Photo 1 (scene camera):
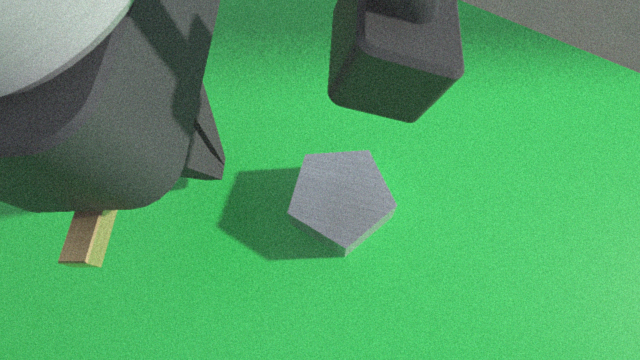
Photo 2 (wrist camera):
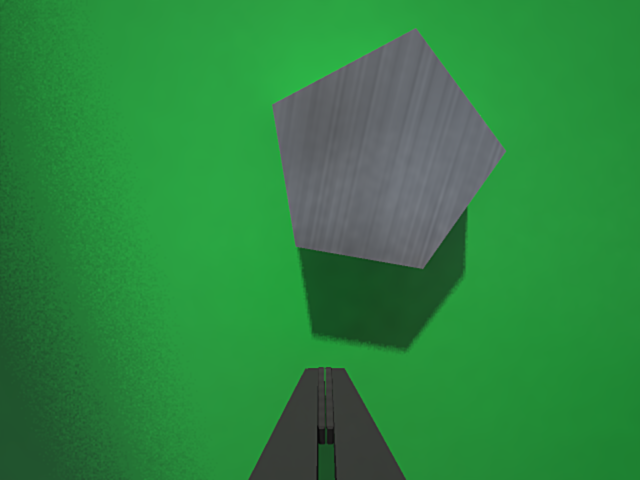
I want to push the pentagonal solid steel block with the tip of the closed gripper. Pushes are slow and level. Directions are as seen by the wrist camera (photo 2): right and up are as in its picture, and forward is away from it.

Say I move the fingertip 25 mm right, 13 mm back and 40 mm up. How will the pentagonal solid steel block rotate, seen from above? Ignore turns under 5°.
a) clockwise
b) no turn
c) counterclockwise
c

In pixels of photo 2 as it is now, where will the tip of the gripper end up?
(428, 236)
